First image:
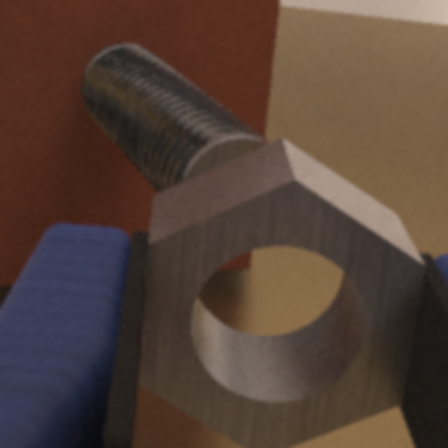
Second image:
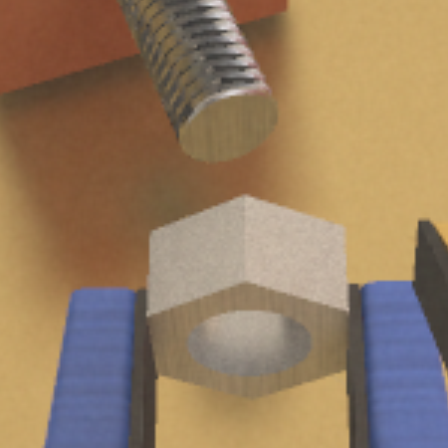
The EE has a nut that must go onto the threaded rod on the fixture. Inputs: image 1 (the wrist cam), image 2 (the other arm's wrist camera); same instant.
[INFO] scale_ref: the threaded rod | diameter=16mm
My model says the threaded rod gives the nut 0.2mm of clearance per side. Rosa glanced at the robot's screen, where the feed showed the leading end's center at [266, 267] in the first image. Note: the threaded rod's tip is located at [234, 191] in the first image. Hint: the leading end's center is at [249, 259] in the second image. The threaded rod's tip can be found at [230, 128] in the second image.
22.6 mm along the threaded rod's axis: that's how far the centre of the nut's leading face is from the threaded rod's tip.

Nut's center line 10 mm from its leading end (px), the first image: [274, 309]
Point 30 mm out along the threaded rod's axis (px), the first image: [343, 294]
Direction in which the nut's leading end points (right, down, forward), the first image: [0.05, -0.32, 0.95]
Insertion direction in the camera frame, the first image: [-0.28, -0.34, 0.90]
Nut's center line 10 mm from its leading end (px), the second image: [249, 321]
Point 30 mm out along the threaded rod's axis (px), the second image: [304, 289]
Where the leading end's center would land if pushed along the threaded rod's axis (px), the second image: [196, 139]
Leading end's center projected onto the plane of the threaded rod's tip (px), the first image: [196, 193]

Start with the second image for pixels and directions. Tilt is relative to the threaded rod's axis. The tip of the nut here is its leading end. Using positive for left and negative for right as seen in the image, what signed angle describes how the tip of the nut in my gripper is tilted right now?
-19°

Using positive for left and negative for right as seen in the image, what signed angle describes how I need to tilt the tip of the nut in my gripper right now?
19°
